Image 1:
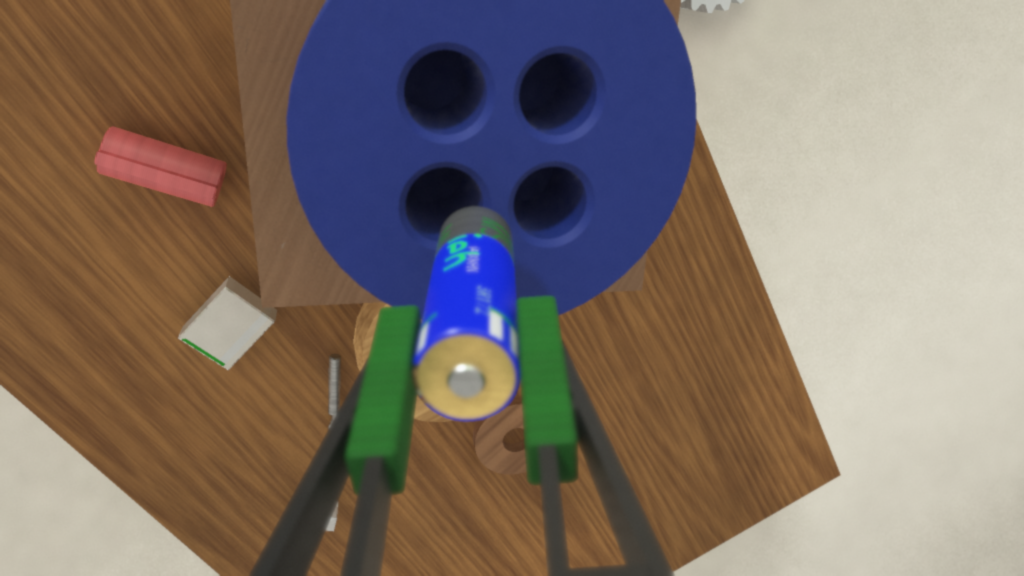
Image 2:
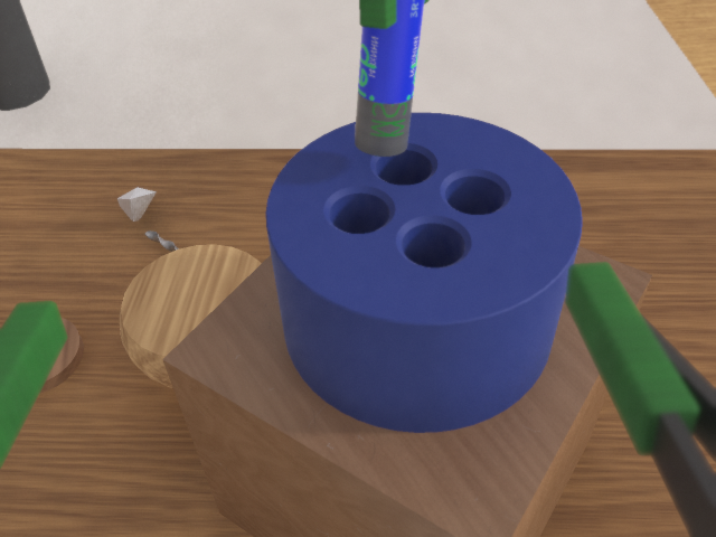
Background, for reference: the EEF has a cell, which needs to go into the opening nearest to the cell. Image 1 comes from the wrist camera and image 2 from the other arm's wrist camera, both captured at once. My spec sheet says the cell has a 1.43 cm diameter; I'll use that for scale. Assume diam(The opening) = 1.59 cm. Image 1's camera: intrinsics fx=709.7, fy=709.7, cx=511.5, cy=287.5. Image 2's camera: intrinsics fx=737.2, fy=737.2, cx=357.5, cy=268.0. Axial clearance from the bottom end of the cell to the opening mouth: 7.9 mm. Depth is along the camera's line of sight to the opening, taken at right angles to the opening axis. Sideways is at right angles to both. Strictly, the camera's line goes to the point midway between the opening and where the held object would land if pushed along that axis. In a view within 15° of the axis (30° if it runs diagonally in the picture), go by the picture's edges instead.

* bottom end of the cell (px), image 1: [475, 240]
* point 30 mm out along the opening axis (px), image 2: [405, 67]
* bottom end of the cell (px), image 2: [380, 144]
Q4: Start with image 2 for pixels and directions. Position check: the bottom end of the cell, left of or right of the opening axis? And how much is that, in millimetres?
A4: left, 6.3 mm
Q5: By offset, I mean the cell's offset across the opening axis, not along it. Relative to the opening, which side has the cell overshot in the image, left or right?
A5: Left
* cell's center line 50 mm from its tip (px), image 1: [466, 378]
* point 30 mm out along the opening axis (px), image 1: [469, 263]
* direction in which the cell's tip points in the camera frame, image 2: [-0.06, 0.80, 0.60]
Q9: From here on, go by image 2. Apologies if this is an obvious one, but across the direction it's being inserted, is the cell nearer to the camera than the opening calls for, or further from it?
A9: nearer
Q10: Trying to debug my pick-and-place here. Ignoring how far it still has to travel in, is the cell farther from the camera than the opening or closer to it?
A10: Closer
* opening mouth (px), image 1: [445, 207]
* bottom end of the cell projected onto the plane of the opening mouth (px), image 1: [469, 227]
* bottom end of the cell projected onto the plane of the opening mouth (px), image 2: [380, 167]
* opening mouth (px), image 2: [403, 163]
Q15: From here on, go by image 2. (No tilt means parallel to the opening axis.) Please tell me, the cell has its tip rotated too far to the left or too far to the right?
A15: Too far to the left.
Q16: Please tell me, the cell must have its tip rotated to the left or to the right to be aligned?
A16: To the right.
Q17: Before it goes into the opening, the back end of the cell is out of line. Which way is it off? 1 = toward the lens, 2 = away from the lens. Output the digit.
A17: 2
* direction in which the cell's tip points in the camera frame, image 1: [-0.02, -0.42, 0.91]
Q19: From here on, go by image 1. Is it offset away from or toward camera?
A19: Away
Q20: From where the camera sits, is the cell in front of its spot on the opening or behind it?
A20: behind
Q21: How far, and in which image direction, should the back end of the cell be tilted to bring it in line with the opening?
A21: 10.3° to the right
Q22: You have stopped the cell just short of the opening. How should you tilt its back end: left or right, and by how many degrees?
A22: Right, 10.3°
